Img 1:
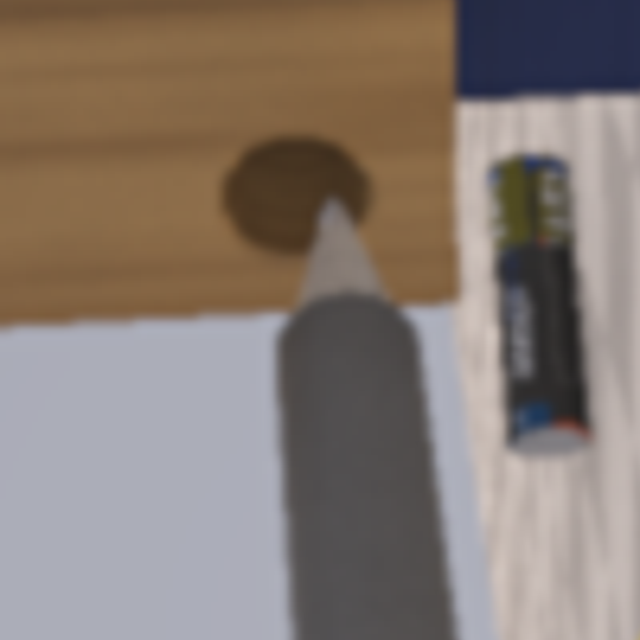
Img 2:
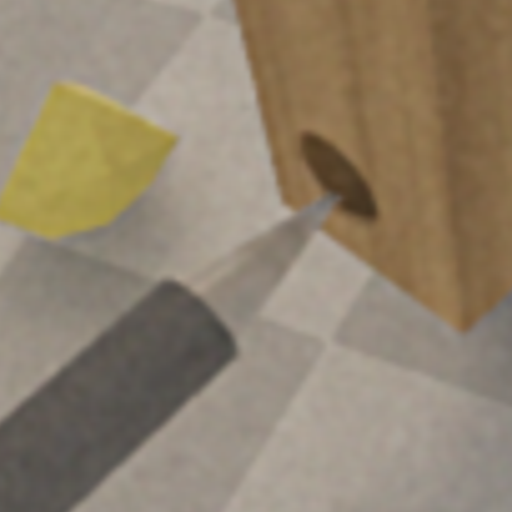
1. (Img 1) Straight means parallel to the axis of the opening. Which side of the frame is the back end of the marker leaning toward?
Right

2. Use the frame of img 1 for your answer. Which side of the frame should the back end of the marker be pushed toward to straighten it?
Left

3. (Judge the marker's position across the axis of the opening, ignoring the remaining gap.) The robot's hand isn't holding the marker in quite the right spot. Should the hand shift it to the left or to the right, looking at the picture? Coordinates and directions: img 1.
It should shift it to the left.

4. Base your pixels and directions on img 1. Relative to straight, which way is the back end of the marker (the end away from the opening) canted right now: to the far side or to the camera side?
Camera side

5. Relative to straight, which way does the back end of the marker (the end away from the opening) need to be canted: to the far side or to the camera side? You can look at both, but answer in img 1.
Far side

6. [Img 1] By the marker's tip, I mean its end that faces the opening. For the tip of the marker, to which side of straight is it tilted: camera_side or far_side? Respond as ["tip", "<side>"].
["tip", "far_side"]
